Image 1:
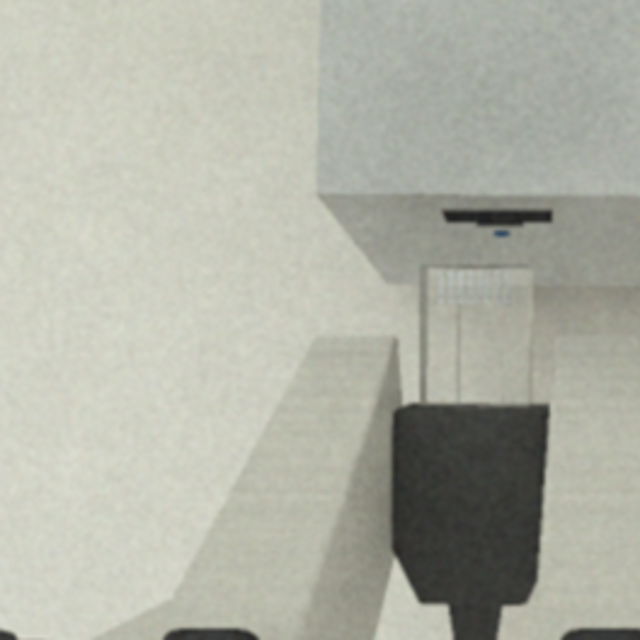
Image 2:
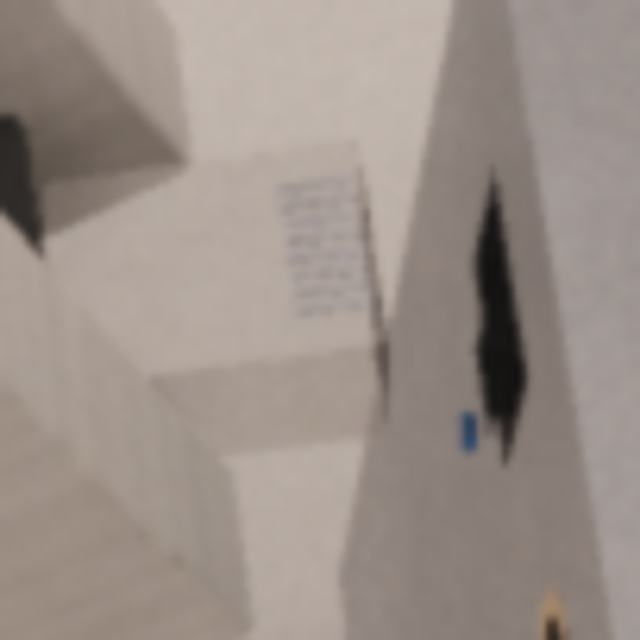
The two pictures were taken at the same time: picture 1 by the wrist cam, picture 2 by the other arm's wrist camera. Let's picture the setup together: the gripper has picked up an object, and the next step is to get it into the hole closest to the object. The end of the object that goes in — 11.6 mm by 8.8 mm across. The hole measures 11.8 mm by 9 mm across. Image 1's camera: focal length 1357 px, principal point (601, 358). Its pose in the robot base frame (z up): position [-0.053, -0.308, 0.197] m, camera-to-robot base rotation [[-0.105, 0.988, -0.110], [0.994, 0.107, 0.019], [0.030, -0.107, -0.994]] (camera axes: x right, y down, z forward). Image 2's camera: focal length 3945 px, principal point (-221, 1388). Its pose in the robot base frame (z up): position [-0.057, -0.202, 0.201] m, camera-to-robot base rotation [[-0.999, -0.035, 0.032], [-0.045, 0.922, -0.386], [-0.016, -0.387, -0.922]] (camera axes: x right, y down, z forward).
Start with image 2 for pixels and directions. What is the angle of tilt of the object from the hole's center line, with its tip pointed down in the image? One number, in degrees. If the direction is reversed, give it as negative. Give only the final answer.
-4.3
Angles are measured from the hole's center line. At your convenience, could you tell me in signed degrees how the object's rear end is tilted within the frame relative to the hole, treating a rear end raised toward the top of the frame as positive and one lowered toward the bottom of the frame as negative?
-4.3°
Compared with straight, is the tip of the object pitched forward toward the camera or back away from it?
The tip is pitched forward toward the camera.
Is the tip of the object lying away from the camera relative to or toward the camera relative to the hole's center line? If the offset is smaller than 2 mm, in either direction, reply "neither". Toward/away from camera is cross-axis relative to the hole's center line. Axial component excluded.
neither
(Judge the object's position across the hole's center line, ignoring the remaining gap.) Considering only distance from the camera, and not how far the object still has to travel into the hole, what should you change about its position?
Move it closer to the camera
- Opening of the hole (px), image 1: (498, 216)
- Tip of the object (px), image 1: (477, 266)
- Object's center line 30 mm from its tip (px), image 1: (475, 544)
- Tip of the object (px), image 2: (374, 286)
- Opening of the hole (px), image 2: (499, 319)
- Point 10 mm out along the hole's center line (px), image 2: (282, 332)
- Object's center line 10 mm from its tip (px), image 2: (157, 316)
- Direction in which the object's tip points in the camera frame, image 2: [0.99, -0.11, -0.11]
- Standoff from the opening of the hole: 5.5 mm
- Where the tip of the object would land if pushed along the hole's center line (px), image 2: (494, 279)
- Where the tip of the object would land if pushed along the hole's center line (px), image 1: (478, 216)
